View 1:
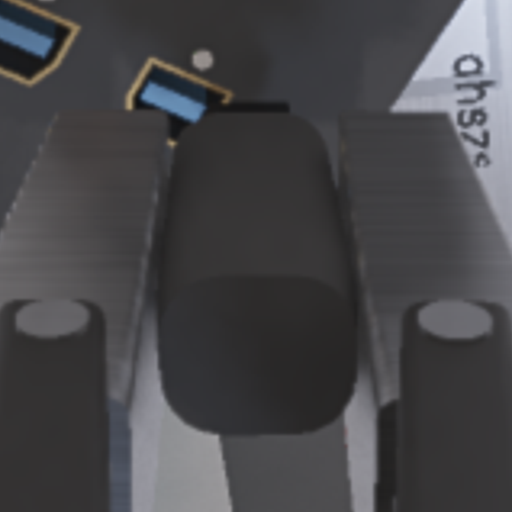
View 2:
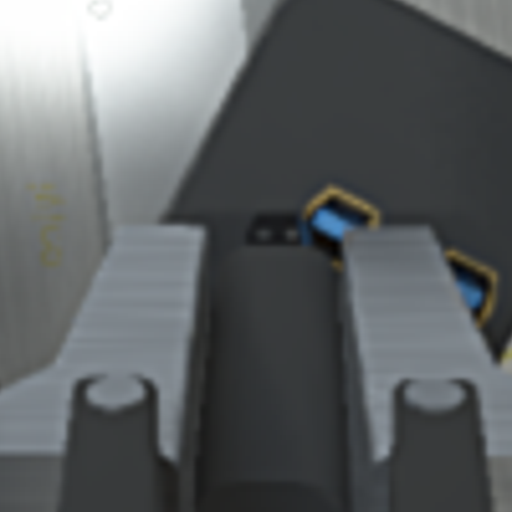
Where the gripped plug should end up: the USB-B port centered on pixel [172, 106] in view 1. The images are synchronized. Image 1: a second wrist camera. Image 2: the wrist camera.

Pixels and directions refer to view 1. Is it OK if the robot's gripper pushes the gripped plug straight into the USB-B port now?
No. Swing the gripped plug's rear end 20 degrees farther from the camera, pivoting on its leading end. Roll it 28 degrees clockwise, as seen from its rear end. Shift the gripped plug 7.8 mm left. Then push it straight in.
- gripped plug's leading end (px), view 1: (248, 136)
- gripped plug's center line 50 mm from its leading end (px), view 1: (257, 345)
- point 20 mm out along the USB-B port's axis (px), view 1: (164, 233)
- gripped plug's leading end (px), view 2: (278, 236)
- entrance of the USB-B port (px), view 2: (338, 229)
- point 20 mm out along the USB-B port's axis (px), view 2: (346, 259)
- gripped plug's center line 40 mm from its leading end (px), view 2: (273, 446)
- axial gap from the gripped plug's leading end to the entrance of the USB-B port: 5.2 mm
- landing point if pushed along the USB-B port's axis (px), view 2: (278, 228)
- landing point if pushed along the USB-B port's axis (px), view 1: (248, 106)

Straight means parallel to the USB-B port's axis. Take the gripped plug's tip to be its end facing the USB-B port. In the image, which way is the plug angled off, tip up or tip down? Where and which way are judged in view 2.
Tip up

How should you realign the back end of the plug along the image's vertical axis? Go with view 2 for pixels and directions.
Tilt it up
